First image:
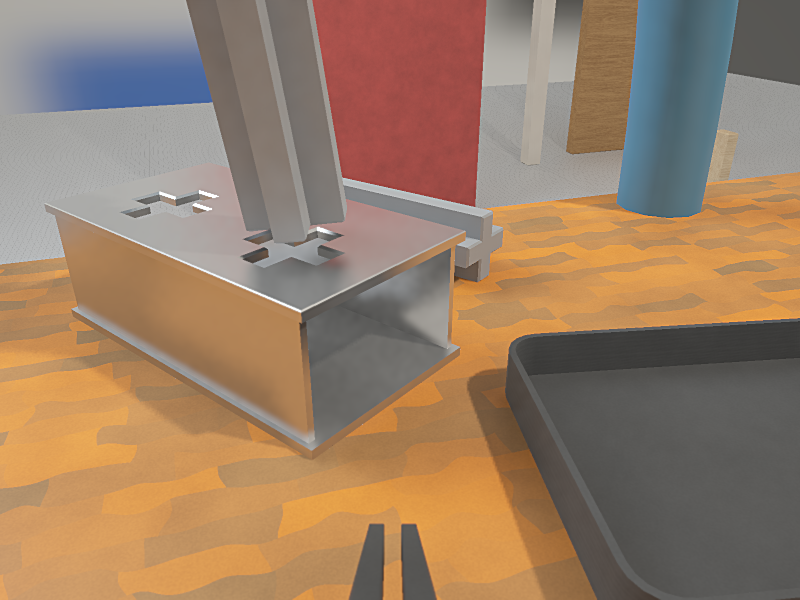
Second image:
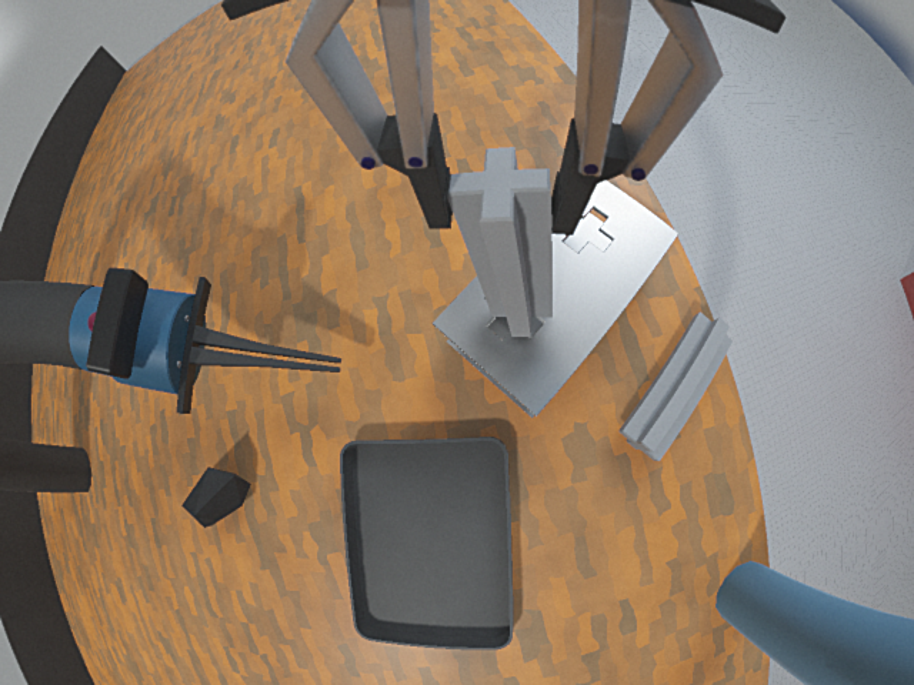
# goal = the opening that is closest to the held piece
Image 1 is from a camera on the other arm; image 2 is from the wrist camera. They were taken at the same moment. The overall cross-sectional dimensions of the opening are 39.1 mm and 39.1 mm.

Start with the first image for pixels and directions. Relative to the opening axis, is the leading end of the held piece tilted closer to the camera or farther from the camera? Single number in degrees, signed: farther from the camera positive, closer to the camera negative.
4
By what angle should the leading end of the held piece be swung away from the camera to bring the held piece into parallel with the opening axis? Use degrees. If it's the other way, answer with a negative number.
-4
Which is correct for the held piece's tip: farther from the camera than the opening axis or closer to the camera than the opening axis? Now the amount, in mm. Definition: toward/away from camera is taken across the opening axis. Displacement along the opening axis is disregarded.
4.9 mm farther
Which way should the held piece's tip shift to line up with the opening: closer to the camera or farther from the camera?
closer
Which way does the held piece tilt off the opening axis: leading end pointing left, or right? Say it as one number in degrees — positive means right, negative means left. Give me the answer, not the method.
7
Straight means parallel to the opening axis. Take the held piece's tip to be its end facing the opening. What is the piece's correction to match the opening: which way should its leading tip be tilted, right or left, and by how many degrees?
Left, 7 degrees
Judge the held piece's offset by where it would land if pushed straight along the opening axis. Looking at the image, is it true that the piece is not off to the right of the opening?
No
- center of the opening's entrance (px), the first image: (292, 245)
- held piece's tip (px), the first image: (297, 221)
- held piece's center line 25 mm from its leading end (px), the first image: (284, 158)
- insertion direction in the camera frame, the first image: [0.00, 0.89, 0.46]
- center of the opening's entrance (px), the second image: (514, 310)
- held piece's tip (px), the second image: (522, 309)
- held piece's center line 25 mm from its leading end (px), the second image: (519, 291)
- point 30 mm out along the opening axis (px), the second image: (514, 294)
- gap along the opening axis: 7.9 mm
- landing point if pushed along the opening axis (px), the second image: (522, 313)
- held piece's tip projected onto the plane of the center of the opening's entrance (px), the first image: (299, 240)
